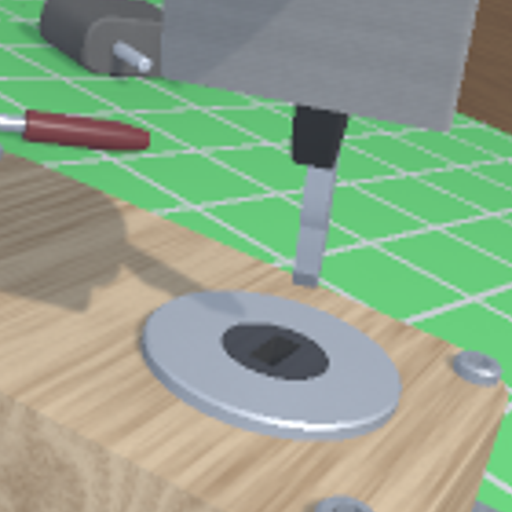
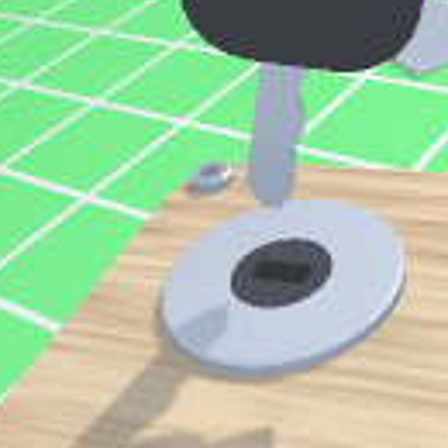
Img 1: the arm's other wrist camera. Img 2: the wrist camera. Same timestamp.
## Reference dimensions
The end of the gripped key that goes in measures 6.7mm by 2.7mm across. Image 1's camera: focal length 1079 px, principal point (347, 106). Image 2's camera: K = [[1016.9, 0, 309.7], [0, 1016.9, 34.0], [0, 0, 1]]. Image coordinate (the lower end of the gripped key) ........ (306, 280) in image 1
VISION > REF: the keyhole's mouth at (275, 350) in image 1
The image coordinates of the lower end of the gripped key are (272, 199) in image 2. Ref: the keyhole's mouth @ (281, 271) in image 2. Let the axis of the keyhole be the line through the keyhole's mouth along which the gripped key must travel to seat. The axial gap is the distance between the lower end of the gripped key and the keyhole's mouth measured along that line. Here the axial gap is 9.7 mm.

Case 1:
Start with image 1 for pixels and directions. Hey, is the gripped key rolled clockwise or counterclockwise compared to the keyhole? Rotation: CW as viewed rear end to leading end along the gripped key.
Counterclockwise

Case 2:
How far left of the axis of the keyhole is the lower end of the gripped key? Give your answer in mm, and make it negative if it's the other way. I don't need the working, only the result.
-1.3

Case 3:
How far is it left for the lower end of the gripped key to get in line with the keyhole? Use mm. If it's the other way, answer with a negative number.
+1.3

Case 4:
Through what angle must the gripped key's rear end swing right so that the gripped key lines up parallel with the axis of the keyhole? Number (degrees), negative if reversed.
+6

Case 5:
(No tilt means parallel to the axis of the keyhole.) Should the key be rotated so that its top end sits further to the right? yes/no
yes

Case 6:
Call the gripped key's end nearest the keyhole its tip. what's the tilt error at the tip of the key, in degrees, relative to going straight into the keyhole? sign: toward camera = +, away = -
-19°

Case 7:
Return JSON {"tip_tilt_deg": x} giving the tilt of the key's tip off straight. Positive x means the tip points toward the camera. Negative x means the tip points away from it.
{"tip_tilt_deg": -19}

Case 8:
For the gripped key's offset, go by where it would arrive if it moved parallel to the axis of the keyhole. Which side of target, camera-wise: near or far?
Near.

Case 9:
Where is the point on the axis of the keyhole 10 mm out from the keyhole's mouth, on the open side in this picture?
(297, 271)

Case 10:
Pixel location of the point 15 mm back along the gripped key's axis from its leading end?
(321, 171)

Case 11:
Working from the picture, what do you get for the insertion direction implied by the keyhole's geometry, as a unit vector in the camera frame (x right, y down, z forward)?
[-0.26, 0.94, 0.23]

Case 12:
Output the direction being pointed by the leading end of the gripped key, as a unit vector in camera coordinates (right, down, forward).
[-0.12, 0.84, 0.53]

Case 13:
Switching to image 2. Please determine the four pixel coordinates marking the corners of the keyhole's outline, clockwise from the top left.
(259, 260), (314, 265), (303, 284), (248, 278)

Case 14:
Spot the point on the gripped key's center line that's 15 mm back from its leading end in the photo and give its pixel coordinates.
(286, 97)

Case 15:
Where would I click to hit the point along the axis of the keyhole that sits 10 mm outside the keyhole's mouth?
(263, 204)

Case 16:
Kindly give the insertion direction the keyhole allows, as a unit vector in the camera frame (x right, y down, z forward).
[0.20, 0.88, 0.42]

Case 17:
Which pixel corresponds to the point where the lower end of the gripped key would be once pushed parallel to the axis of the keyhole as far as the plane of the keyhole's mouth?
(289, 264)

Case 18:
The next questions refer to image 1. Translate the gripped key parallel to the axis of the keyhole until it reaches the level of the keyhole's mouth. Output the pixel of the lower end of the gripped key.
(285, 357)

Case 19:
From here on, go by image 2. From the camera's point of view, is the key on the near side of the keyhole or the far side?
The far side.

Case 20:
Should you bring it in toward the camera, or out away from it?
In toward the camera

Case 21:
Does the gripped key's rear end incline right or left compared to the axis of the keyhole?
Right

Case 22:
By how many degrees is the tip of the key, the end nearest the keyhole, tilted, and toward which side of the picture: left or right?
17° to the left
